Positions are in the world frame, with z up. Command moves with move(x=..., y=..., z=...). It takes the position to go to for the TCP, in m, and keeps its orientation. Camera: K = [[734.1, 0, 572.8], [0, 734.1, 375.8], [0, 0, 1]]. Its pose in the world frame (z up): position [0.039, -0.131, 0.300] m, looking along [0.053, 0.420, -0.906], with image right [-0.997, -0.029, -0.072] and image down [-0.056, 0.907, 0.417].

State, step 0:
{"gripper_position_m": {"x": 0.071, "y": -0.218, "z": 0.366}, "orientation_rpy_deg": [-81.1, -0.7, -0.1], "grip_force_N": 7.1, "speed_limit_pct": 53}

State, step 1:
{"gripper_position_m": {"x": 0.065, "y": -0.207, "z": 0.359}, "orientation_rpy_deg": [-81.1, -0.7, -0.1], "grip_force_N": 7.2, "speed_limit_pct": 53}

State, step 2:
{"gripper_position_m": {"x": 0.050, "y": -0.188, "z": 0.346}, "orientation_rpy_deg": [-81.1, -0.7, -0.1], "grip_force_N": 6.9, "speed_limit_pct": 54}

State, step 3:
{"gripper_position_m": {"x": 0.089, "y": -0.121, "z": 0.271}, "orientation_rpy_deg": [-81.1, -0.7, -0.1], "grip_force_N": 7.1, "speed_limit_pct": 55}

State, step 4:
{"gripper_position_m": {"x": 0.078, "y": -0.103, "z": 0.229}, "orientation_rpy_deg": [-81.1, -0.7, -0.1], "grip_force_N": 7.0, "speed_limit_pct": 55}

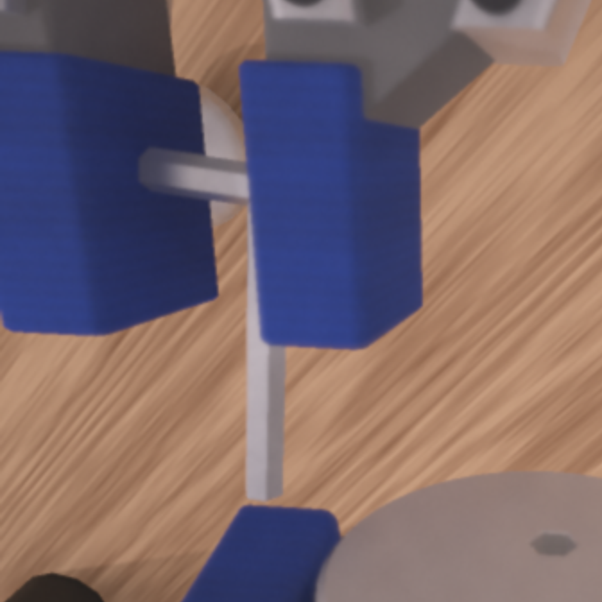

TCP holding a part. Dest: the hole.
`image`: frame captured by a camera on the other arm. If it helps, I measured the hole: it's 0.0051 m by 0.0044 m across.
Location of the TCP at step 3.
{"x": 0.089, "y": -0.121, "z": 0.271}
